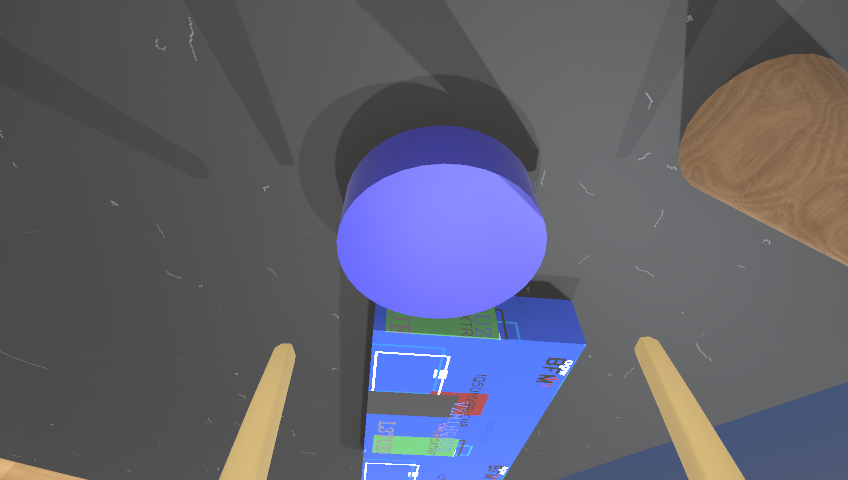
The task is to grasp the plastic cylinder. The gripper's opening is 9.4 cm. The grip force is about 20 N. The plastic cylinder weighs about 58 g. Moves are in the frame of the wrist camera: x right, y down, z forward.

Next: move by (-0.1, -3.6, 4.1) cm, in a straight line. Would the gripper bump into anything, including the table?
Yes
